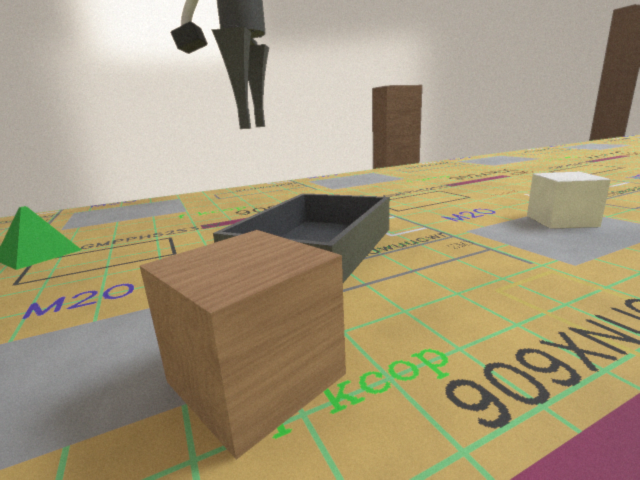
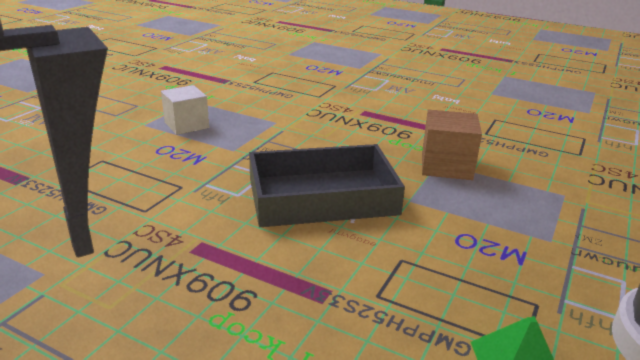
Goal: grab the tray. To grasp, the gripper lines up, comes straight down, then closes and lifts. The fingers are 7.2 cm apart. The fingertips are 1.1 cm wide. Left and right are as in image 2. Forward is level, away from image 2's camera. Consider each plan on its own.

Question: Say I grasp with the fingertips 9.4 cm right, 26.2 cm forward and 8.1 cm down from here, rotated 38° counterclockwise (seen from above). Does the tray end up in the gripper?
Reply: No.

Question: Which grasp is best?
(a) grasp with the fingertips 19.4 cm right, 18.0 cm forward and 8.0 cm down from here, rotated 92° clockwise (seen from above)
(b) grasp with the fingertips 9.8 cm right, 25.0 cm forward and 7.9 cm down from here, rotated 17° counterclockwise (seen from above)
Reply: (a)

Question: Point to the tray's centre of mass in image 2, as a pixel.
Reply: (322, 187)

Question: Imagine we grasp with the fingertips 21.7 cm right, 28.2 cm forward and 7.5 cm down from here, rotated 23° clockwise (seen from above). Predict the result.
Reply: A finger hits the tray on the way in.

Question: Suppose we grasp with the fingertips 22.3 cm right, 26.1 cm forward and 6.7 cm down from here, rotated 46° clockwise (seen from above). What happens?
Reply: A finger hits the tray on the way in.
